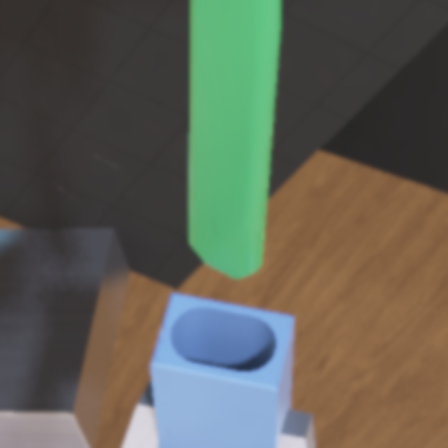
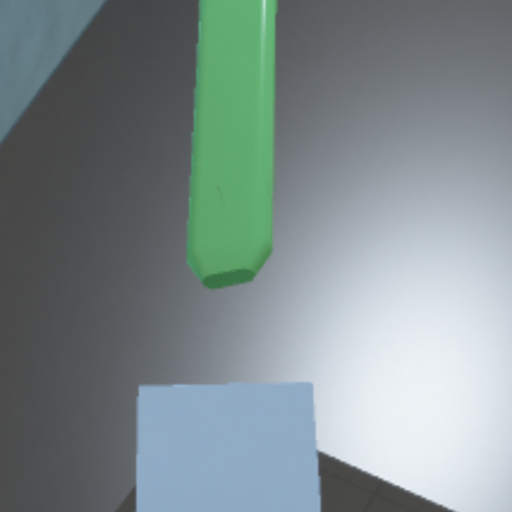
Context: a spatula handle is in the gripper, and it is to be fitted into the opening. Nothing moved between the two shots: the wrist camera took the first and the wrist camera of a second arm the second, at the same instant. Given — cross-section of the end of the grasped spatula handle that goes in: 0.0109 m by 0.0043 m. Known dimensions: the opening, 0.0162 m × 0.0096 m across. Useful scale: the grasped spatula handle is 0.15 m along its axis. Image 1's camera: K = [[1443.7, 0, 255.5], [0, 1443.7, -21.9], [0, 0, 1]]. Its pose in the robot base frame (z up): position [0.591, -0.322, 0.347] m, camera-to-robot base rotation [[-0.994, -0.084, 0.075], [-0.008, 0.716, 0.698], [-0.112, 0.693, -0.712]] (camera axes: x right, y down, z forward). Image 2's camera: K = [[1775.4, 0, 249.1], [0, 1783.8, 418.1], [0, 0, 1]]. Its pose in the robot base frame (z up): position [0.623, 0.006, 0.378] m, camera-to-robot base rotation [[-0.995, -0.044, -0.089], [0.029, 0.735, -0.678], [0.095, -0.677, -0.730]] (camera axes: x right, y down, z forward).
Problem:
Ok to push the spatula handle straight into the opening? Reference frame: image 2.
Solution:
No. Swing the spatula handle's back end 2° left and 2° away from the camera, pivoting on its leading end. Roll it 17° counterclockwise, as seen from its back end. Then slide it straight in.
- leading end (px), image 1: (224, 264)
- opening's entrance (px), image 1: (223, 339)
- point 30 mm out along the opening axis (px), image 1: (220, 226)
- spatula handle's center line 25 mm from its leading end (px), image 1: (229, 164)
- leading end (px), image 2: (228, 278)
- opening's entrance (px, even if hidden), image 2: (226, 419)
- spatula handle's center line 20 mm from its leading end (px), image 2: (232, 163)
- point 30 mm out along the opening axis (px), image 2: (222, 236)
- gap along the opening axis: 22 mm
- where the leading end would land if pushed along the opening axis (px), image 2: (231, 415)
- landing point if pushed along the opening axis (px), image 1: (226, 343)
